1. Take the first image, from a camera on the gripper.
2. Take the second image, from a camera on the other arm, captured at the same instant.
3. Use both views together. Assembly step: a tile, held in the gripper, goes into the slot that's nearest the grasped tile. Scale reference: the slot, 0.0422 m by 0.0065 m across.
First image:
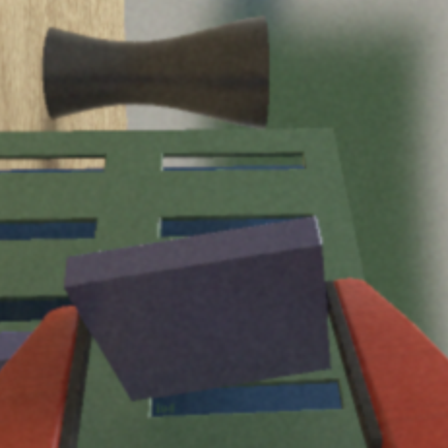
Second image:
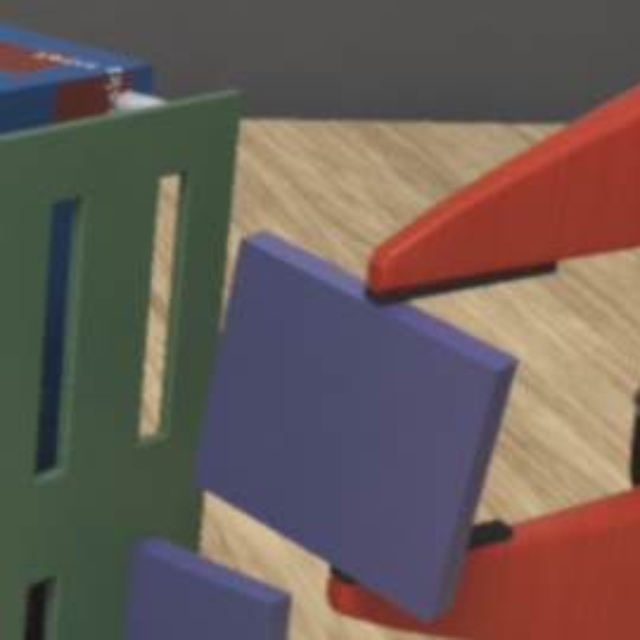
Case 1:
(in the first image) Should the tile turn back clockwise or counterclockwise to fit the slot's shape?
clockwise
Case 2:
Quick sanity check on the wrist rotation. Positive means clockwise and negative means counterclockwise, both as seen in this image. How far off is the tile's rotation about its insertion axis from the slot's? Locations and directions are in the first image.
-3°
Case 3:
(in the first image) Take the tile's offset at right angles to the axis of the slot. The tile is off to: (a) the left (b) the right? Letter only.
a
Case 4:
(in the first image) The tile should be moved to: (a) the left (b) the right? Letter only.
b
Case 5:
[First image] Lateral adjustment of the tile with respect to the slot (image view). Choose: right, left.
Right
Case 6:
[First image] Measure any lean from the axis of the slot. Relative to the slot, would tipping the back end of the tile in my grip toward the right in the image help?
Yes
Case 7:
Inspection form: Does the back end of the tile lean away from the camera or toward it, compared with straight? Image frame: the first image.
The back end leans 2° toward the camera.
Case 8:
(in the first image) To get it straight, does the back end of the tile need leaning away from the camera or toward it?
Away from the camera
